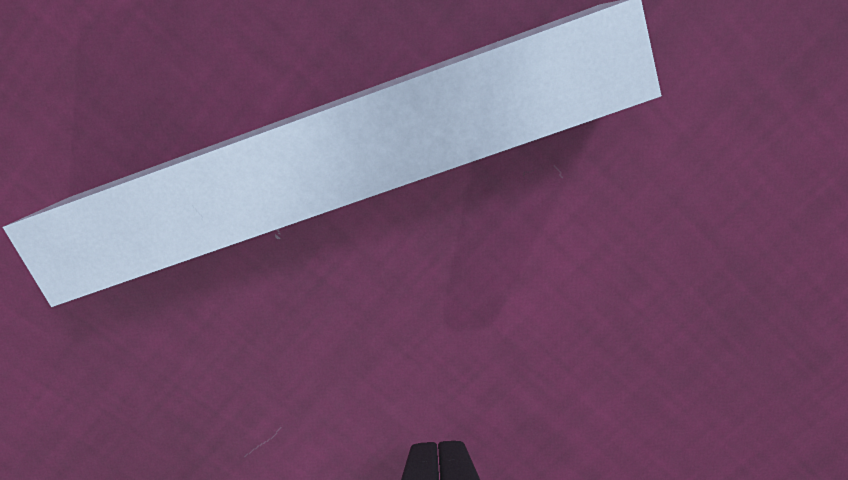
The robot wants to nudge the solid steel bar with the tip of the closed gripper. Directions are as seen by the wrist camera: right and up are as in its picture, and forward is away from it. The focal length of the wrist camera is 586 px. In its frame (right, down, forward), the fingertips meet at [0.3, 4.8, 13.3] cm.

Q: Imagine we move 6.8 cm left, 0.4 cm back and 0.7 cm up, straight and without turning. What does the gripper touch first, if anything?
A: Nothing
